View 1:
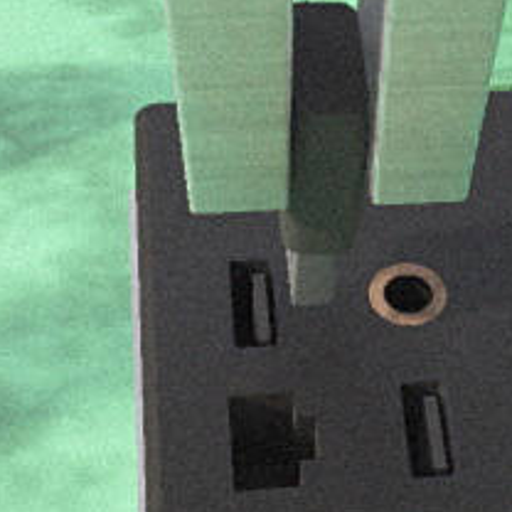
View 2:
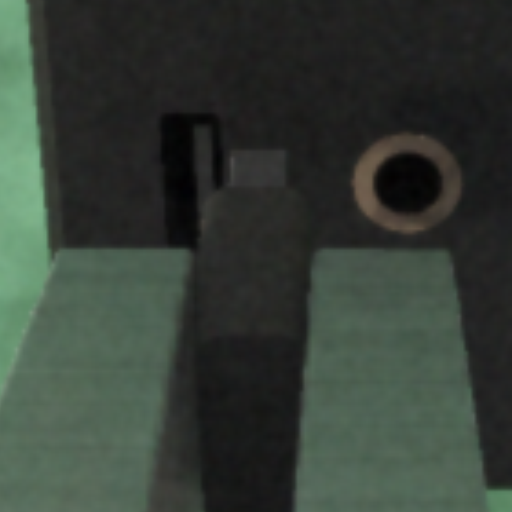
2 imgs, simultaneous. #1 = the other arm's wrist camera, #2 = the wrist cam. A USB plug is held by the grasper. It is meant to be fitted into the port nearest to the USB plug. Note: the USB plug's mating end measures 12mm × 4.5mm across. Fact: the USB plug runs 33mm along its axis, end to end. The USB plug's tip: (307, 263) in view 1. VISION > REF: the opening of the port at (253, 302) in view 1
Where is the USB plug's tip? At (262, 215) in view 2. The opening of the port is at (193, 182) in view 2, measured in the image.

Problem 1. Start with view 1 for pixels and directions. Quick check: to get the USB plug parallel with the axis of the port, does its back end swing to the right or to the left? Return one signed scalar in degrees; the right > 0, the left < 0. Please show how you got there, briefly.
Tip at (307, 263)
30 mm back along its center line: (324, 78)
If it were straight, that would be at (313, 78)
The difference has a component of 11.4 px to the right
At about 10.06 px/mm, that's 11.4 / 10.06 = 1.1 mm
Its back end leans asin(1.1 / 30) = 2° that way, so its tip points to the left
Answer: -2
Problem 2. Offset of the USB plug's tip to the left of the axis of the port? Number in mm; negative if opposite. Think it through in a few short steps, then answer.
Tip at (307, 263), port at (253, 302)
Gap along the axis ≈ 6.6 mm
Pushed straight in, it lands at (306, 298)
Its miss has a component of 53.1 px to the right
Scale that way ≈ 8.74 px/mm
Offset = 53.1 / 8.74 = 6.1 mm
Answer: -6.1
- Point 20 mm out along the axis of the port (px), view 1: (252, 190)
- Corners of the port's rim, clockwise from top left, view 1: (228, 261), (271, 259), (279, 345), (234, 348)
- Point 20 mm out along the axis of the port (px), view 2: (171, 297)
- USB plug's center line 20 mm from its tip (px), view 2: (257, 339)
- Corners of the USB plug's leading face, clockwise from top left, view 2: (231, 148), (288, 147), (291, 280), (236, 281)
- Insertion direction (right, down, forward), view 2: [-0.01, -0.50, 0.87]
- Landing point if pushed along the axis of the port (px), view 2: (266, 180)
